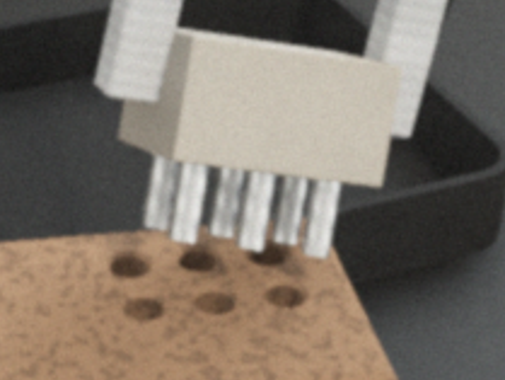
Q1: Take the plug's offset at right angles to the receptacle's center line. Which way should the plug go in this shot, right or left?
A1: It should go left.
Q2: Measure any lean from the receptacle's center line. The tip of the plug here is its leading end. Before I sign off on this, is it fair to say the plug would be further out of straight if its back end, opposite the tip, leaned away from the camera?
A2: Yes
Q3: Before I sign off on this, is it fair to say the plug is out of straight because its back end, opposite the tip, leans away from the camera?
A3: Yes
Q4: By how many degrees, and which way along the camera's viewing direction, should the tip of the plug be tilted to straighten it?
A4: 27.3° away from the camera
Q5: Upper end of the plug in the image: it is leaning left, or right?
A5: right
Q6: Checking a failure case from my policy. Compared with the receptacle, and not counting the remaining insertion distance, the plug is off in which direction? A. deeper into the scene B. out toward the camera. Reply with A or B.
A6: A
